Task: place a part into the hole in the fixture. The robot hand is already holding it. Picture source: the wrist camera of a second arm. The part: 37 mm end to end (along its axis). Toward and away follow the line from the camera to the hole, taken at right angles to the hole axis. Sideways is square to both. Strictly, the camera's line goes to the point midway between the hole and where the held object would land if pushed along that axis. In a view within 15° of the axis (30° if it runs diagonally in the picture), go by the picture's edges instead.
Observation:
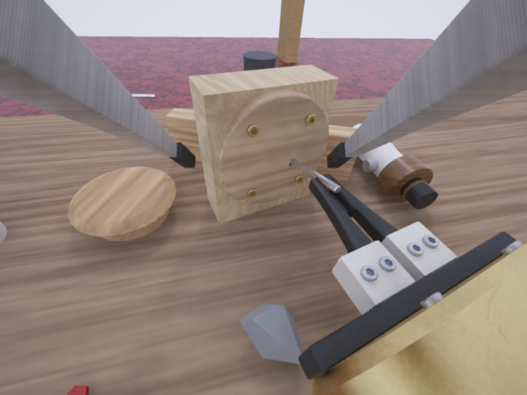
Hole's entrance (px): [292, 163]
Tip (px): [292, 161]
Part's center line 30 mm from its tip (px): [327, 183]
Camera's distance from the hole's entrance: 13.2 cm
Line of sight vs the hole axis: 49°

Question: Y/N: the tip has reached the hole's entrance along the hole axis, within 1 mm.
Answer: Yes
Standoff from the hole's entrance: 0.0005 m
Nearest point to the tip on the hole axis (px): [292, 163]
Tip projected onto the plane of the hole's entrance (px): [292, 160]
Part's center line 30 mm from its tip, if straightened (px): [326, 196]

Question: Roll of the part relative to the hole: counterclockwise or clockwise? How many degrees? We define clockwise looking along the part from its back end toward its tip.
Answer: Unclear from this view: somewhere between 35° clockwise and 19° counterclockwise. I'd look again from closer, or from another side.

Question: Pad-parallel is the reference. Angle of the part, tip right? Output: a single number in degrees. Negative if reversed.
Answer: 1

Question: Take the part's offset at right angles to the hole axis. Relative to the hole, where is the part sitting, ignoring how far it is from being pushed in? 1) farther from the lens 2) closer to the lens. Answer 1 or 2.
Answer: 2

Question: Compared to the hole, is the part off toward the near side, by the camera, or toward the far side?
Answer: Toward the near side, 1.4 mm.

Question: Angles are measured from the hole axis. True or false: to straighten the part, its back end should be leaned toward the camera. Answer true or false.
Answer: false

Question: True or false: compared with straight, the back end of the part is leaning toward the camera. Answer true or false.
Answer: true

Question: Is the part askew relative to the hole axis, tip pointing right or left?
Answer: Left

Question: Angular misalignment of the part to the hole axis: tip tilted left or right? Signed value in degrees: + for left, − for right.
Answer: 8
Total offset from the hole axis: 0.0017 m
